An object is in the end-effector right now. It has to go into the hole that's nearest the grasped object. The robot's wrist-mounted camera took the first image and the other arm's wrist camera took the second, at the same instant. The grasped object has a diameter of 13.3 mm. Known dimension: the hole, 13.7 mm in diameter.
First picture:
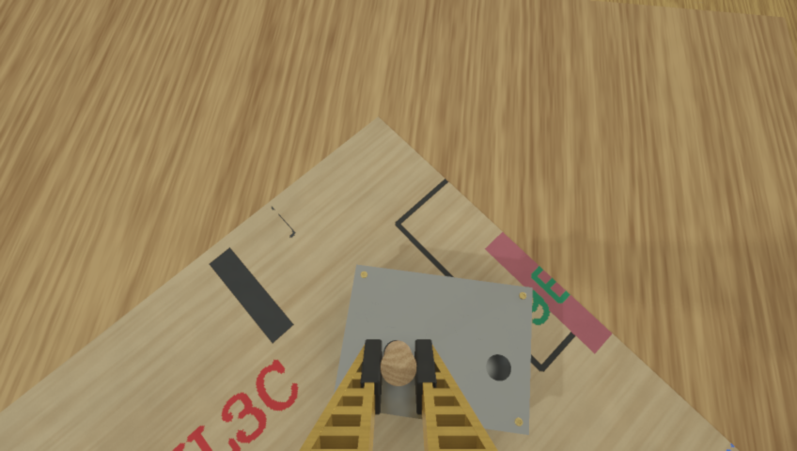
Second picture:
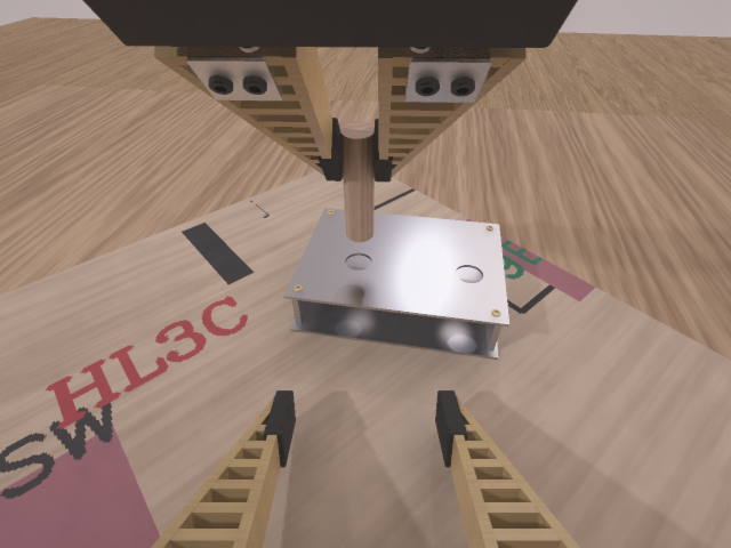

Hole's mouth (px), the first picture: (395, 353)
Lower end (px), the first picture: (397, 354)
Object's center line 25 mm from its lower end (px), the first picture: (398, 359)
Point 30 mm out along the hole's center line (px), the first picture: (395, 350)
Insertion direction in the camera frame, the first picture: [0.00, 0.34, 0.94]
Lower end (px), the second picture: (359, 232)
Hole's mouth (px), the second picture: (358, 261)
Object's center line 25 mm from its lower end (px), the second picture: (358, 190)
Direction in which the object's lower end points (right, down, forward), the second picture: [0.01, 0.66, 0.75]
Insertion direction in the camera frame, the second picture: [0.01, 0.75, 0.67]
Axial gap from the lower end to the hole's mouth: 19 mm
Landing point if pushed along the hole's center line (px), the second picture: (360, 263)
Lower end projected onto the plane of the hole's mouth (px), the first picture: (398, 355)

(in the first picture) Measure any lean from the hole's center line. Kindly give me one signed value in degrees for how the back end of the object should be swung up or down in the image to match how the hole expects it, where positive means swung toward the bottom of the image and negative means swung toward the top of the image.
-7°

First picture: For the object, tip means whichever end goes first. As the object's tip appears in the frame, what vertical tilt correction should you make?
Tip tilted down

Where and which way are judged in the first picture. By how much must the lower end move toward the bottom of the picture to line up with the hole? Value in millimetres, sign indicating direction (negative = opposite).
-1

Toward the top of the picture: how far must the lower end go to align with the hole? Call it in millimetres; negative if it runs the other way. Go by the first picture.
1

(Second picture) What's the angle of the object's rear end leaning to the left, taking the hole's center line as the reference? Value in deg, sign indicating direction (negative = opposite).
0
